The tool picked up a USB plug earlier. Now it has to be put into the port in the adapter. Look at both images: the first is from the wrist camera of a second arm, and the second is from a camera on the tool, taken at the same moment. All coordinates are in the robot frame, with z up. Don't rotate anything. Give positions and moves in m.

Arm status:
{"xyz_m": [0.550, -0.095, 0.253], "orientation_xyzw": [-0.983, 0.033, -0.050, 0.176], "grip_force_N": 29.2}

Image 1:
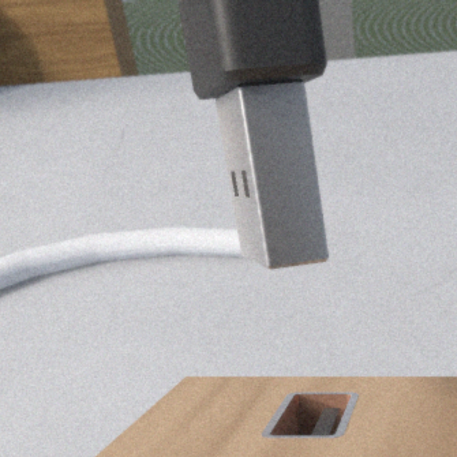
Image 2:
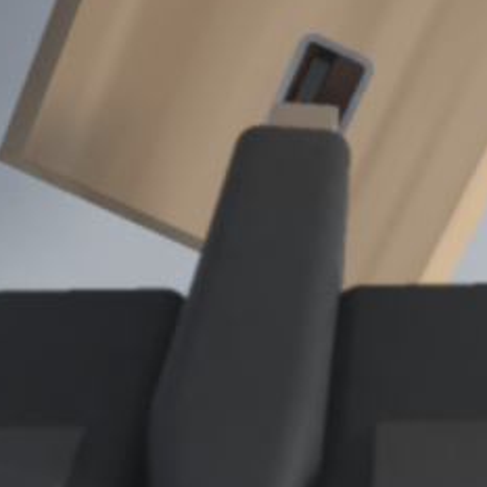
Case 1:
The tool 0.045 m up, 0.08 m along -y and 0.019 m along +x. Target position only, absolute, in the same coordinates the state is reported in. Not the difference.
[0.569, -0.175, 0.298]
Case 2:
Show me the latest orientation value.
[-0.983, 0.033, -0.050, 0.176]
